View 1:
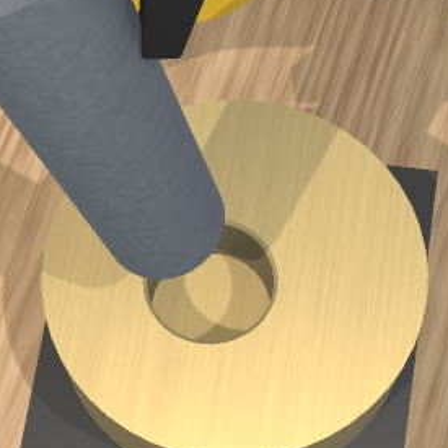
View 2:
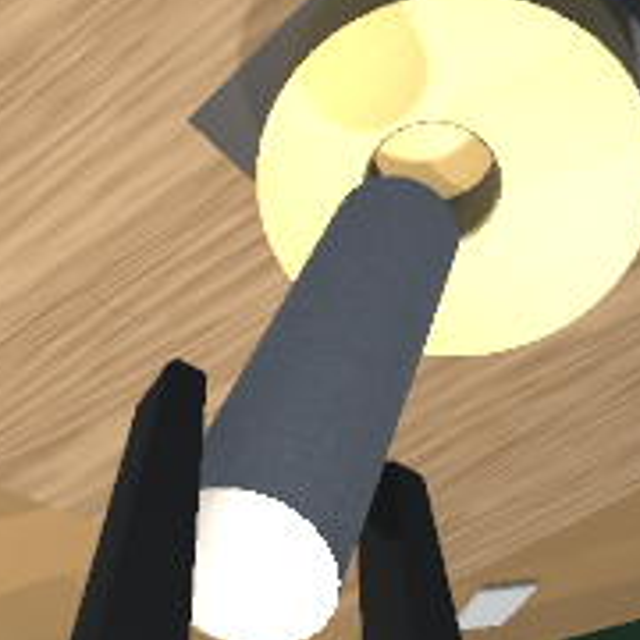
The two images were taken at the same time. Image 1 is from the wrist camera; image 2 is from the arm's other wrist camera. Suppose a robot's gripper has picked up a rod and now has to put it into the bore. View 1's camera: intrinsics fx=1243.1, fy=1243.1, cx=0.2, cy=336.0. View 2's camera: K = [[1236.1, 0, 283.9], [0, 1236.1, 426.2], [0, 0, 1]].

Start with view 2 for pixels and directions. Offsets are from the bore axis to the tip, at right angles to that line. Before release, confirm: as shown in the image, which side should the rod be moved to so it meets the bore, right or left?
Right
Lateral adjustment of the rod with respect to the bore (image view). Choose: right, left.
Right
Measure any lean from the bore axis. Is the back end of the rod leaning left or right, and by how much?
Left, 8°
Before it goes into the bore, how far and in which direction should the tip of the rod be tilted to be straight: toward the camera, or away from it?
5° toward the camera
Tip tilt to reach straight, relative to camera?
5° toward the camera.
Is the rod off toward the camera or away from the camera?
toward the camera
